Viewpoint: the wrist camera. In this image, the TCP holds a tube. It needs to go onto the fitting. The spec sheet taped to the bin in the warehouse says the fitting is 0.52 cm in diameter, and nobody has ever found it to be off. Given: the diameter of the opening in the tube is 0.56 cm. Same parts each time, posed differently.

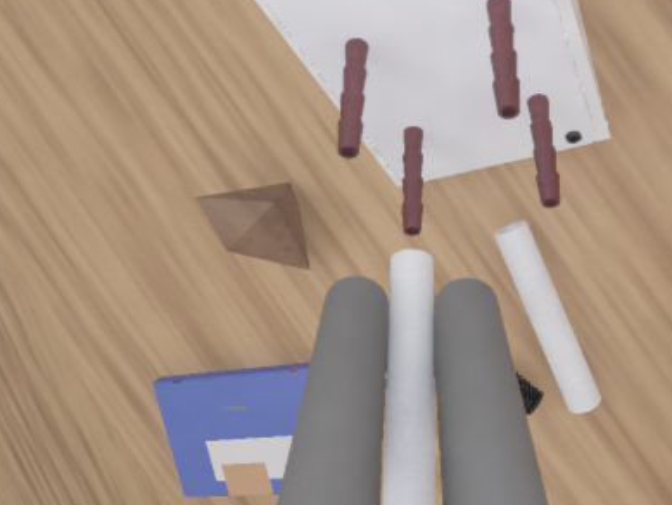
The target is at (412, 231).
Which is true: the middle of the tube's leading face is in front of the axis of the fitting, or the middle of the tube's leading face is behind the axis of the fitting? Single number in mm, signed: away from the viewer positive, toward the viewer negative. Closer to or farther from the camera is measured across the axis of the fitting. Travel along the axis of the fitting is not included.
0
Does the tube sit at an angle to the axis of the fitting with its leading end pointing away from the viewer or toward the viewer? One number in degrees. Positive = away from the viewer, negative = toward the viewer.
0
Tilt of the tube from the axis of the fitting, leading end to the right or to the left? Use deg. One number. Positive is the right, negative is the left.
0
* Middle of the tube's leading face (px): (411, 259)
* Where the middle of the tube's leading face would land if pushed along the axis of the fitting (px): (412, 231)

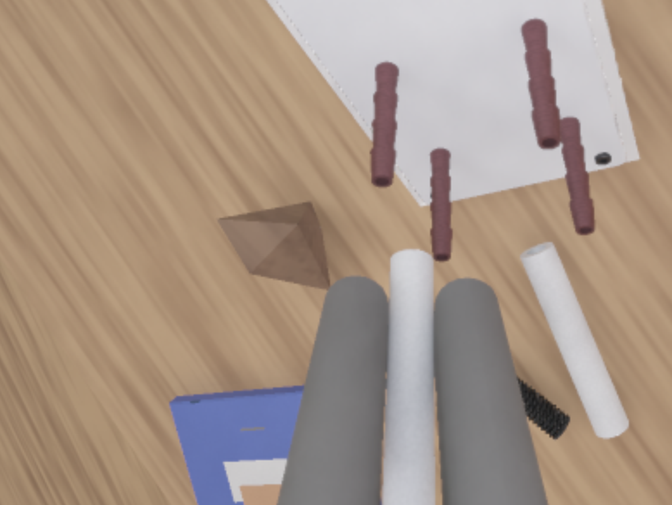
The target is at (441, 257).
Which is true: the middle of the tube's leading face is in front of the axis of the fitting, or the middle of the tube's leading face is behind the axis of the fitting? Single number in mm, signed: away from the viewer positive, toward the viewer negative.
-1
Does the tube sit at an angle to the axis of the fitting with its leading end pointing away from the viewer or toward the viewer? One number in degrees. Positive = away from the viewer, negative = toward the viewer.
0
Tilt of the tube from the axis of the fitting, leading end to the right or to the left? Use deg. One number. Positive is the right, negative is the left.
0
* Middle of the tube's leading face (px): (411, 259)
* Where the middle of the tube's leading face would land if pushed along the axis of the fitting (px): (411, 255)

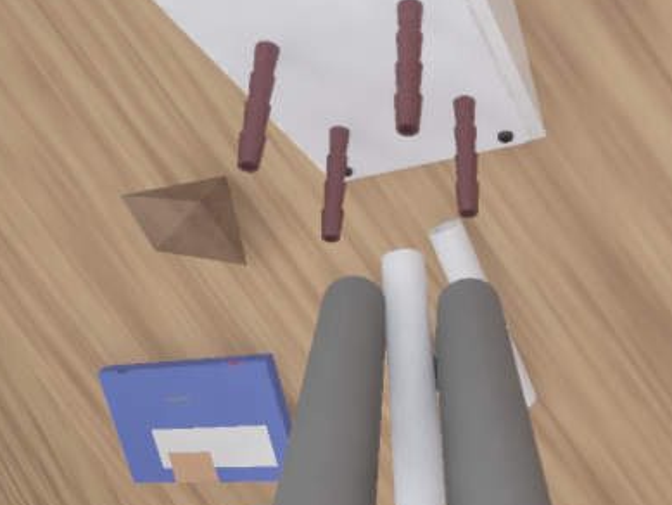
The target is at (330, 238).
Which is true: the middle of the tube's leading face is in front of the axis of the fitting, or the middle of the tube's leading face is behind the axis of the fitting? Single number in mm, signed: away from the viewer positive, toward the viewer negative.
0
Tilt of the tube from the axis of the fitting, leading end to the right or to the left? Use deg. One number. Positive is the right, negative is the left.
-5
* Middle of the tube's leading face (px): (402, 257)
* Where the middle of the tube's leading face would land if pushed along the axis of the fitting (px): (403, 242)

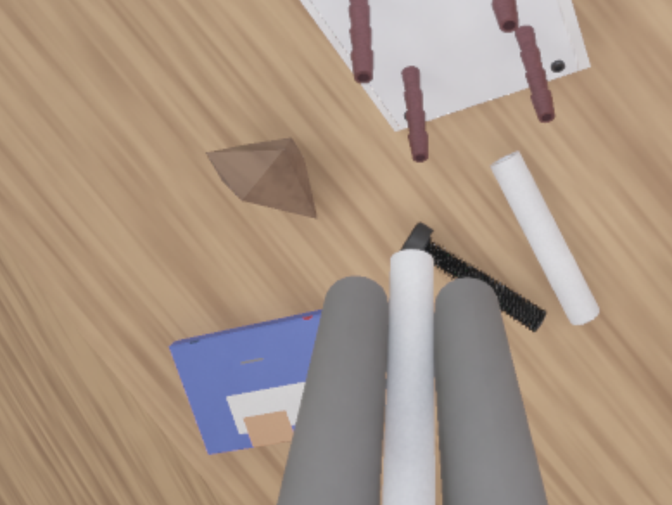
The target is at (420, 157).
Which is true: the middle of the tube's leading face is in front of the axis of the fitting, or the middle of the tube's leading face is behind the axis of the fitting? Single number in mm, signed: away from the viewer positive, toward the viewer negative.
-1
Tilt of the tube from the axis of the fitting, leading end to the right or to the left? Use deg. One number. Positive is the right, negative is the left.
+5
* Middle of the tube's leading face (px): (411, 259)
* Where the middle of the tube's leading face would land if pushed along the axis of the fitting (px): (402, 158)

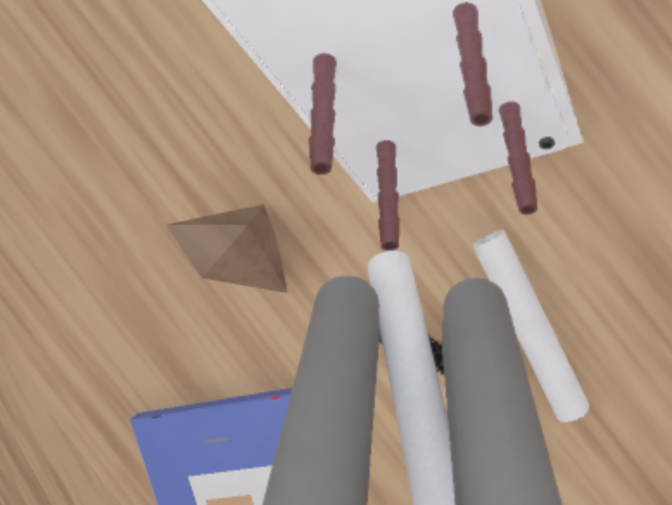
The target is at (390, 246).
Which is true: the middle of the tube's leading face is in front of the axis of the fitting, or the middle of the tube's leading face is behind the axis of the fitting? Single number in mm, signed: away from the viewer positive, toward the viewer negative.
+1
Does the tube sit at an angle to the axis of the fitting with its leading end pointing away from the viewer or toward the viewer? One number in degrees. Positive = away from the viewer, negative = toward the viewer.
+4
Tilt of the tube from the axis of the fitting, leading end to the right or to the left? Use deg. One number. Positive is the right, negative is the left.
-9
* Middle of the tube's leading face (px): (388, 262)
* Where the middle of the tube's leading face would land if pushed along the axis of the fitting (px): (387, 249)

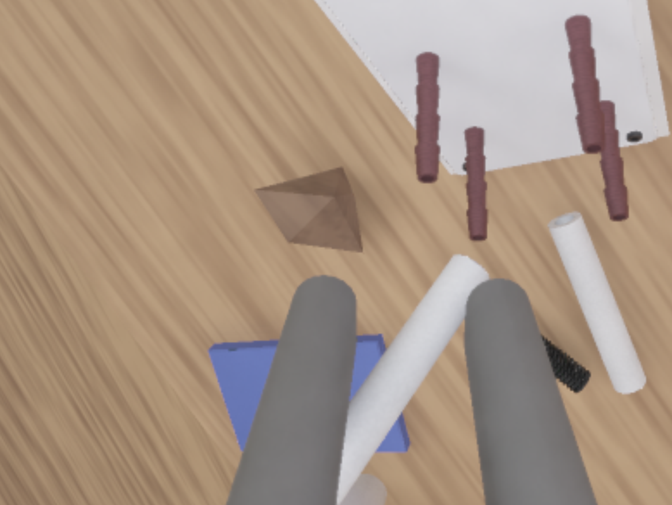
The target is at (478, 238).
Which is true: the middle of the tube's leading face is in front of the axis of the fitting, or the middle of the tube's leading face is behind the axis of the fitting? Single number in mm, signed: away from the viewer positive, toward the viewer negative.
-6
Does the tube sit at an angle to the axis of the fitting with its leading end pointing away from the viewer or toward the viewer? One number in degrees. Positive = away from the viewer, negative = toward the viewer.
+4
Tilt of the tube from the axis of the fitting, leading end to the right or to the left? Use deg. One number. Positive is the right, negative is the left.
+34
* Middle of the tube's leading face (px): (471, 267)
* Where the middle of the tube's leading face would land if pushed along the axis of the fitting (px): (470, 227)

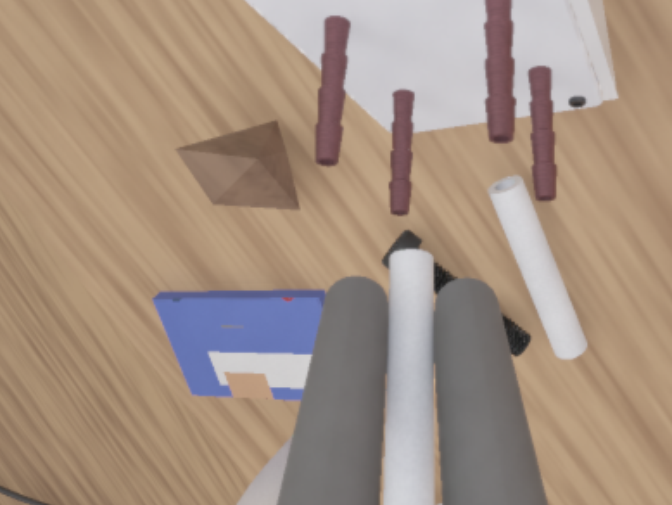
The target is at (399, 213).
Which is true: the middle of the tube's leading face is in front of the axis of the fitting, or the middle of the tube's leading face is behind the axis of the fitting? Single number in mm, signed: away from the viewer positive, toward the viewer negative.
+4
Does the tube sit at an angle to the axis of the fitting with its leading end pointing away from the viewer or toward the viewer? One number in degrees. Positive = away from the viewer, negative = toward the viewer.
+7
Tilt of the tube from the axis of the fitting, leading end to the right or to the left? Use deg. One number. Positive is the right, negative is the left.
-1
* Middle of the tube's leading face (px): (411, 256)
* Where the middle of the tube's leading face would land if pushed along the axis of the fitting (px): (412, 219)

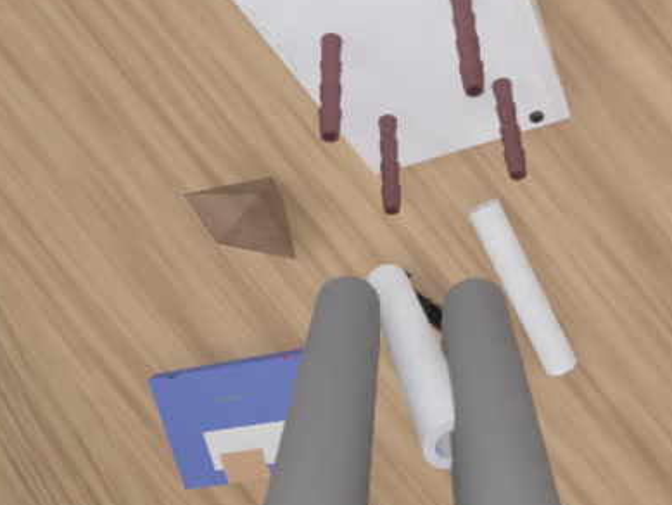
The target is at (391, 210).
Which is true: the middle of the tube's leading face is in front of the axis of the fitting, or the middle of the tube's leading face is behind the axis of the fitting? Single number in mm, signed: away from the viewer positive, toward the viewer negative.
+1
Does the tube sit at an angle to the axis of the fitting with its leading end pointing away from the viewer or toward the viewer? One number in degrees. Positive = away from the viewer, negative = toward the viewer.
+34
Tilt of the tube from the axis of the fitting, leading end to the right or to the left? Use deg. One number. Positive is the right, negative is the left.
-10
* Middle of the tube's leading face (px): (387, 282)
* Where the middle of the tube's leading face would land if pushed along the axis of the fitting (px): (384, 212)
